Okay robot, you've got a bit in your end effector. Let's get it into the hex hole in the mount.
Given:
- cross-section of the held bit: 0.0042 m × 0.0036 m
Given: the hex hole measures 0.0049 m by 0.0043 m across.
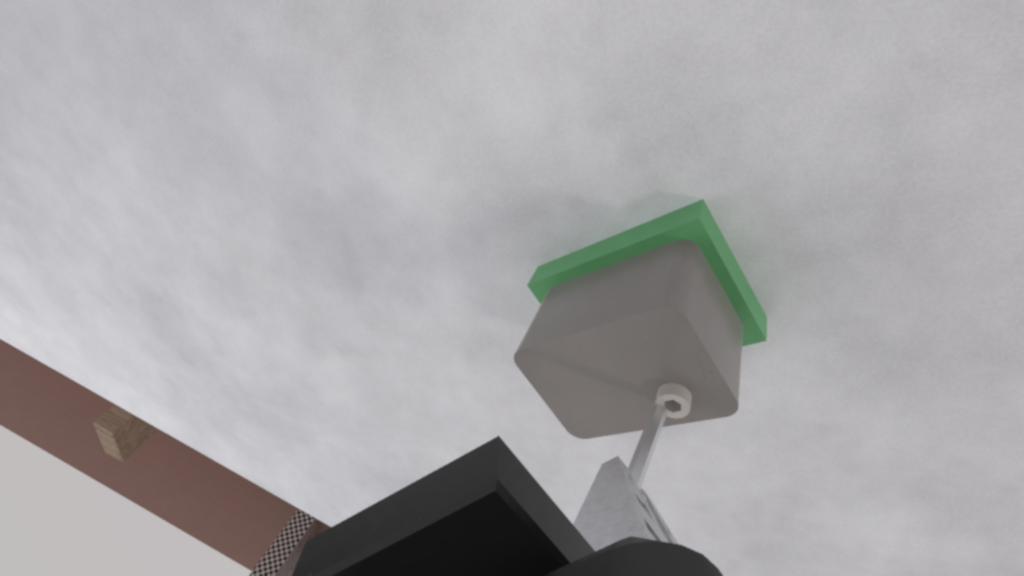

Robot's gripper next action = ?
Tilt the bit's back end 5° right and 10° farther from the camera, pivoting on its leading end. Twist it 16° clockwise, as seen from its back end. Shift the bit 3 mm right and 2 mm closer to the camera. Then slide it straight in.
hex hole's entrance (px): (672, 406)
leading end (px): (659, 409)
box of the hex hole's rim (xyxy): [664, 400, 680, 412]
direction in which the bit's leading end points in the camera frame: [0.44, -0.40, 0.81]
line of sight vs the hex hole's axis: 48°
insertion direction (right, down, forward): [0.35, -0.57, 0.74]
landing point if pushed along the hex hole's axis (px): (660, 408)
